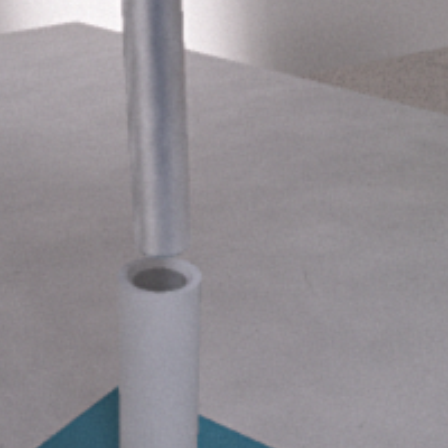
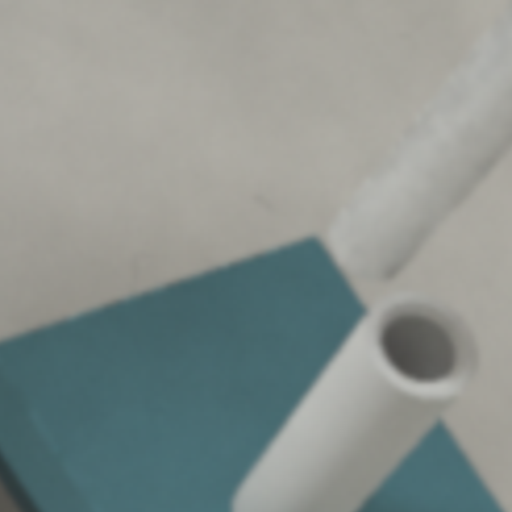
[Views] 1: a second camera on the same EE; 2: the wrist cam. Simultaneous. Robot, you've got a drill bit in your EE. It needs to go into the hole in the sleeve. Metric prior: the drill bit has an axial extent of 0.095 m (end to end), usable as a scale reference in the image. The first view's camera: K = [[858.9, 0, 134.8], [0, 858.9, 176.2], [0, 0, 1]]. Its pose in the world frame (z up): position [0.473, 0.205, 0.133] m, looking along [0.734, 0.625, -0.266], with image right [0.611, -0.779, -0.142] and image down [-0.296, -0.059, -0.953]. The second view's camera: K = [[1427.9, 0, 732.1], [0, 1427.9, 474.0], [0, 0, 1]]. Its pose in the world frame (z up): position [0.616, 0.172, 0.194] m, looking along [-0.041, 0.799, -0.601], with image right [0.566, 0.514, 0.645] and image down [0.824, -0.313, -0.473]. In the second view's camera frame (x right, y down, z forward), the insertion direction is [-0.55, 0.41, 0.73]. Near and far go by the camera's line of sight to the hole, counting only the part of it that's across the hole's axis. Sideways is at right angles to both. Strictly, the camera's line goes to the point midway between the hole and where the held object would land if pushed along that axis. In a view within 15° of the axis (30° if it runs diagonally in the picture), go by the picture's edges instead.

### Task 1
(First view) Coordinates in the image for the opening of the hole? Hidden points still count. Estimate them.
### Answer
(159, 275)

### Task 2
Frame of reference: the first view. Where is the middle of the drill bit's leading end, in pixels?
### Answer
(163, 249)

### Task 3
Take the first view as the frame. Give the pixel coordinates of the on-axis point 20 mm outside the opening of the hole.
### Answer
(160, 163)

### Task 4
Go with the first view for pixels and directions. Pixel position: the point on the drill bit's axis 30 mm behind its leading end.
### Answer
(154, 50)

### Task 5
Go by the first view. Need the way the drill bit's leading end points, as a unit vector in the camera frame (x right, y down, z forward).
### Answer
[0.05, 0.95, 0.29]

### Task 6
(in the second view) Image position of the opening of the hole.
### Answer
(422, 344)

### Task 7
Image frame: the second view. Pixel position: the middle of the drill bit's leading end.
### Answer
(363, 251)

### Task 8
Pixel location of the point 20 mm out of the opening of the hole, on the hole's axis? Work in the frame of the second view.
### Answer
(496, 253)

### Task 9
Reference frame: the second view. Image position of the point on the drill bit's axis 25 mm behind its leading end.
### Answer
(479, 115)

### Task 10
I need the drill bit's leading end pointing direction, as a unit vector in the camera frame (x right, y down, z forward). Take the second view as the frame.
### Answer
[-0.62, 0.42, 0.67]

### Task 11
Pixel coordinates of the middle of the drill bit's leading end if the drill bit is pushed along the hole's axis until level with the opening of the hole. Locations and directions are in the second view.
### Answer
(329, 300)

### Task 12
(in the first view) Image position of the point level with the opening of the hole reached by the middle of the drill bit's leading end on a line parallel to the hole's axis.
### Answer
(162, 310)

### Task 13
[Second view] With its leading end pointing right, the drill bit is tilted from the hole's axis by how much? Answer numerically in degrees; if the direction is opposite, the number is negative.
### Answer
-3.8

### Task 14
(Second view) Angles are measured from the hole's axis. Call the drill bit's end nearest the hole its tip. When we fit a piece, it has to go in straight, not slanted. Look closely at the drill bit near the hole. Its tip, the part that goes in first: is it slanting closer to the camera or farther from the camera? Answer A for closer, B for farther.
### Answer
A

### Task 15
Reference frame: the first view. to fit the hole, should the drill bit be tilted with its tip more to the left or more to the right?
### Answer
left

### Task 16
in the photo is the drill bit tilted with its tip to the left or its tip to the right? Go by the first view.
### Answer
right
